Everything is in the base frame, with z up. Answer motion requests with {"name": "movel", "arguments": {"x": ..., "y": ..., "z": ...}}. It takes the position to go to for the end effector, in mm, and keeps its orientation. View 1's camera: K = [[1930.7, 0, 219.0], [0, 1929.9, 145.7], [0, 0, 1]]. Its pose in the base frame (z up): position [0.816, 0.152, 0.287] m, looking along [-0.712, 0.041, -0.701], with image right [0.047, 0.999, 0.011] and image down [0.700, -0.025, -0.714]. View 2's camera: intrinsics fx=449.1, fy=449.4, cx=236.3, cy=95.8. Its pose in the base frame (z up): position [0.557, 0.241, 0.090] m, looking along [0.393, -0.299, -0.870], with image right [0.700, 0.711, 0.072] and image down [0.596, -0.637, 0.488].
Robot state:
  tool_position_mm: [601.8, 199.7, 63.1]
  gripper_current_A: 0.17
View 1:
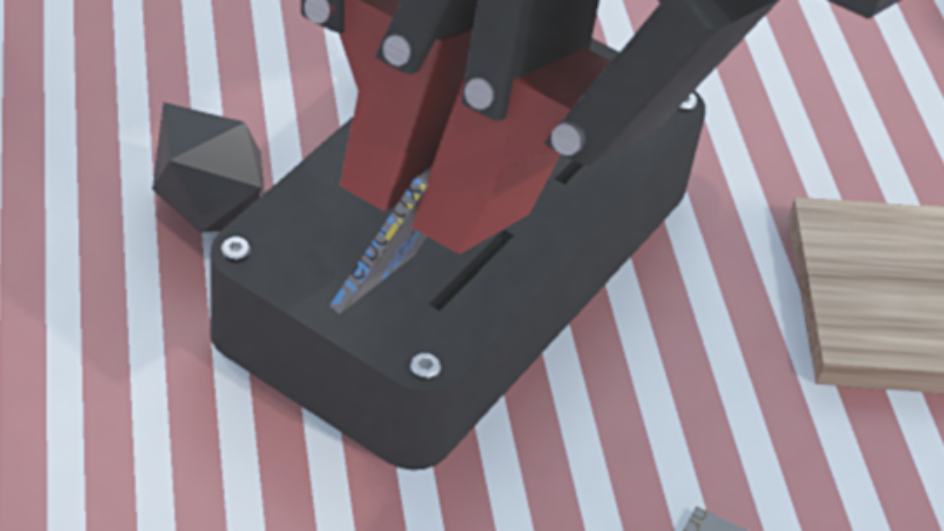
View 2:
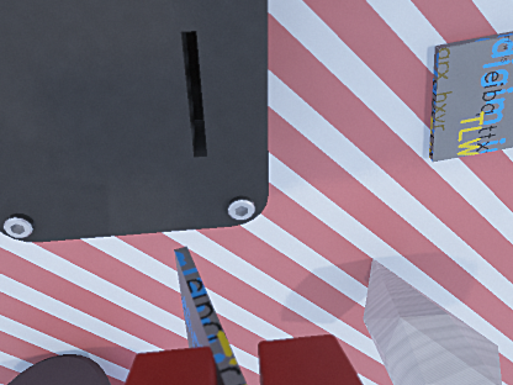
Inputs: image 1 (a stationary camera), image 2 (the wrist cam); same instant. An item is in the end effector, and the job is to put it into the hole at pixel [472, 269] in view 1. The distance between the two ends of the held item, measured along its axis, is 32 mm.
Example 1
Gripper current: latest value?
0.17 A
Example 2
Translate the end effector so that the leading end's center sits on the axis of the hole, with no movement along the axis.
{"name": "movel", "arguments": {"x": 582.8, "y": 221.3, "z": 63.1}}
